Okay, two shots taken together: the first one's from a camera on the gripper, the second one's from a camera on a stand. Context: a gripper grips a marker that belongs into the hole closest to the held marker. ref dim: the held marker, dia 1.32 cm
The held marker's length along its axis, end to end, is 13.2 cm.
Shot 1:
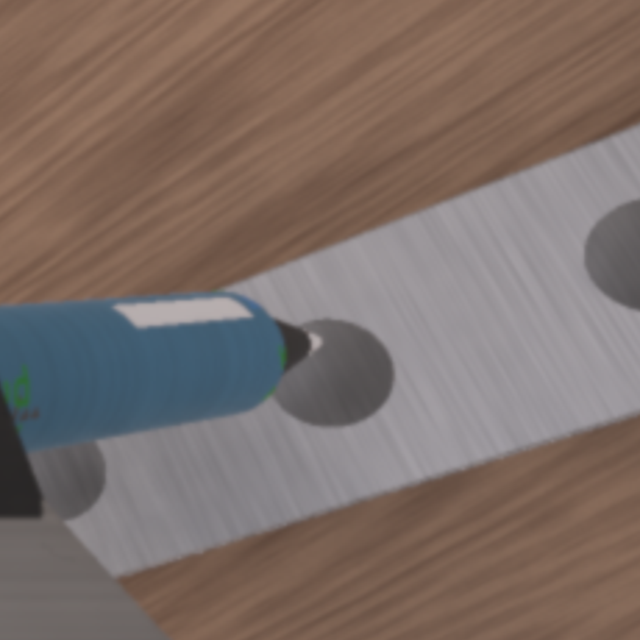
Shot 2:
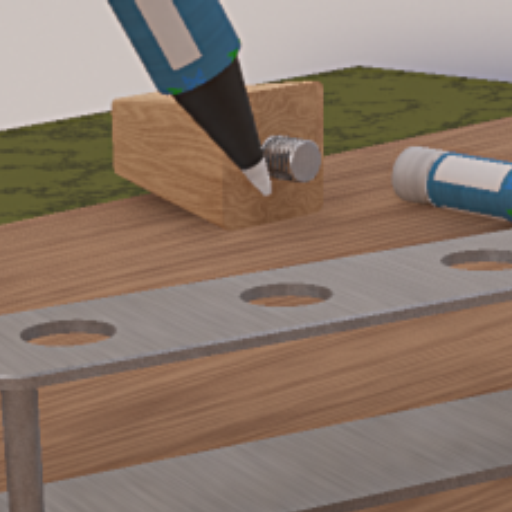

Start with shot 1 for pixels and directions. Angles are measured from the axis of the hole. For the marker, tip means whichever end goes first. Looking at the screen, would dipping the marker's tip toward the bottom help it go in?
Yes

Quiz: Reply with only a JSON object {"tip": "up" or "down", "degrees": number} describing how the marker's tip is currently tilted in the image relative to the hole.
{"tip": "up", "degrees": 9}

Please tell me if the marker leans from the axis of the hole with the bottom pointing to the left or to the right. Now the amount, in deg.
Right, 28°

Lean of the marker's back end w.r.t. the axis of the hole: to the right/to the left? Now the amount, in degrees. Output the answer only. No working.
Left, 28°

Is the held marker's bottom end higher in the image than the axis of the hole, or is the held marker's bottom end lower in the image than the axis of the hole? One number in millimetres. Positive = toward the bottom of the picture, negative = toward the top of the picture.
-2

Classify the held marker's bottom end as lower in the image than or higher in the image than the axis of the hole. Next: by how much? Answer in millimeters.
Higher, 2 mm
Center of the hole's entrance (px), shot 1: [328, 373]
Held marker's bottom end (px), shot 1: [315, 341]
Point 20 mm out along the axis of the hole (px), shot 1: [343, 348]
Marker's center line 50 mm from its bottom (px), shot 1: [59, 373]
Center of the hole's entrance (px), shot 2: [286, 294]
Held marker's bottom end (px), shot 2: [268, 192]
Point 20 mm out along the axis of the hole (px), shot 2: [285, 156]
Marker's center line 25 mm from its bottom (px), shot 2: [187, 45]
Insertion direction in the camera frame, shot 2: [0.06, 0.92, 0.40]
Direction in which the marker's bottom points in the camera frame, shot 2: [0.50, 0.69, 0.52]
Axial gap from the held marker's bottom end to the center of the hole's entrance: 15 mm
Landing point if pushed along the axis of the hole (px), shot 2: [269, 292]
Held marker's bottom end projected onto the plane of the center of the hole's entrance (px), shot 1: [306, 359]
